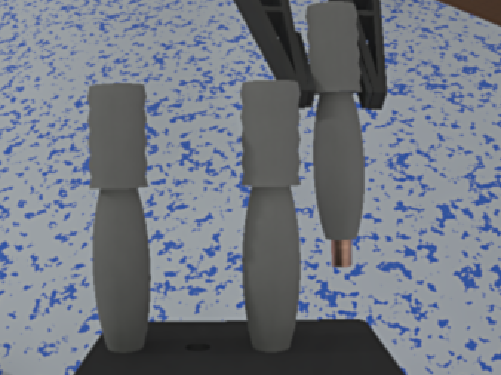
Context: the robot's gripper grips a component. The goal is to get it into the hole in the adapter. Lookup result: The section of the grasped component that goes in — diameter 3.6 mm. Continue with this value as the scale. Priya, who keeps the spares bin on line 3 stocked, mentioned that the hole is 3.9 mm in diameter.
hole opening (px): [197, 347]
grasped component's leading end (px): [341, 265]
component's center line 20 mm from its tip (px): [338, 148]
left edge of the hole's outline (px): [185, 347]
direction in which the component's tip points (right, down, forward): [0.05, 0.99, 0.16]
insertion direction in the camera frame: [0.01, 0.99, 0.15]

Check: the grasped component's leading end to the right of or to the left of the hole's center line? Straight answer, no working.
right

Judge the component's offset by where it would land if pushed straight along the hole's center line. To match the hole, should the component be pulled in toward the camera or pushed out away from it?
Pulled in

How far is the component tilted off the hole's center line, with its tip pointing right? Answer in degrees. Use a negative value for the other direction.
2

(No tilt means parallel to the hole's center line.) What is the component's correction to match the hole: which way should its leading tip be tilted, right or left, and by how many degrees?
Left, 2 degrees
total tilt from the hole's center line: 2 degrees
